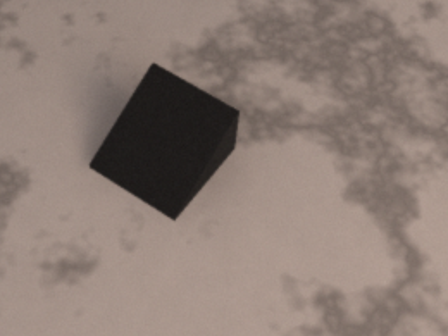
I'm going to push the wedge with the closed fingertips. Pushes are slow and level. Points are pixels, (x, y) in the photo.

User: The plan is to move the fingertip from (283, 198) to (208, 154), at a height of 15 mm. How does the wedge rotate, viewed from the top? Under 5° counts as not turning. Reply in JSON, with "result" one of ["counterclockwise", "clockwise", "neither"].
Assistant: {"result": "neither"}
